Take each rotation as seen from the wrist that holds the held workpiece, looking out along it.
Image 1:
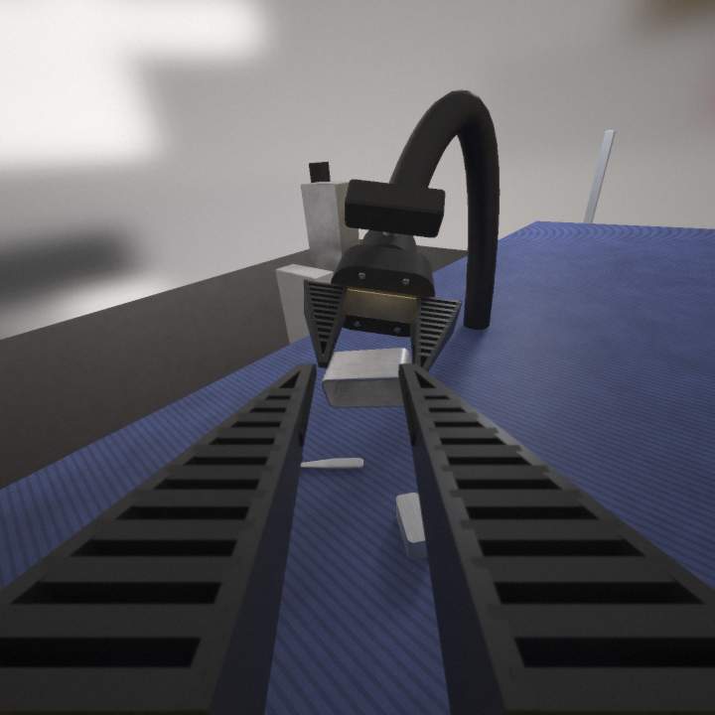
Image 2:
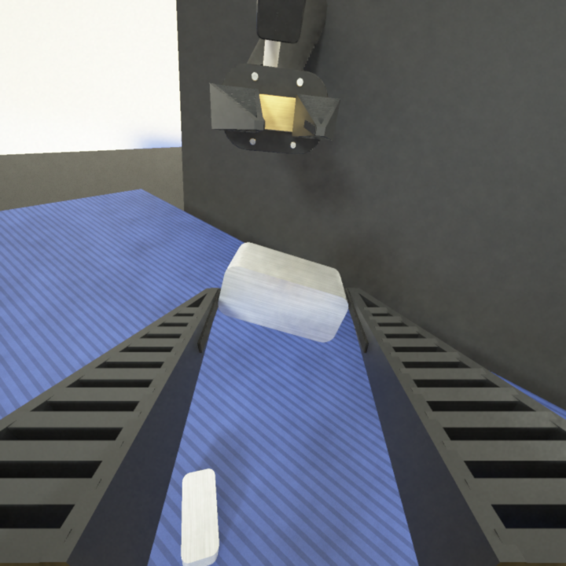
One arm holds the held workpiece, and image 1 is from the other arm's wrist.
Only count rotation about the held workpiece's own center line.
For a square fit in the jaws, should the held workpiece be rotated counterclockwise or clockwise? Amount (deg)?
Counterclockwise, 17°

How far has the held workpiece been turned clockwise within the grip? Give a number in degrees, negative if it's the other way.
17
